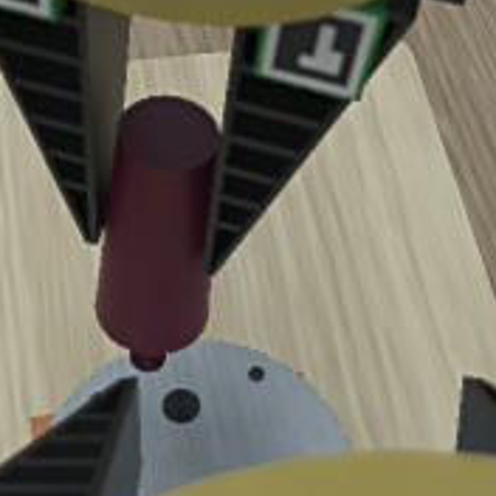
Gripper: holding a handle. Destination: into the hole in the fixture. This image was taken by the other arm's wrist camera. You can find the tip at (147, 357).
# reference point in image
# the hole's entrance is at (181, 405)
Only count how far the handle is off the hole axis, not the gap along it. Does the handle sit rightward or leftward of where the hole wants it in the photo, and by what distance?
Leftward, 8.9 mm

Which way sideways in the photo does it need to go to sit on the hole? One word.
right

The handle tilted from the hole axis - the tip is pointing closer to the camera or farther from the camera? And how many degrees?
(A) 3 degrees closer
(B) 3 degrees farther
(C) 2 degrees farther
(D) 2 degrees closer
A

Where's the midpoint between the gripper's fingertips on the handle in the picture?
(159, 232)

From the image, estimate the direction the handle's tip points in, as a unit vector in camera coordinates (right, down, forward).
[-0.12, 0.49, 0.86]

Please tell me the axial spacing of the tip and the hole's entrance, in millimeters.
26.9

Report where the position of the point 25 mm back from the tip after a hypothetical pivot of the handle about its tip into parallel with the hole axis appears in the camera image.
(144, 307)

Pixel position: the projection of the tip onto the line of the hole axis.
(181, 360)

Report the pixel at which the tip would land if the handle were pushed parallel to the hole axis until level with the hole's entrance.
(150, 403)
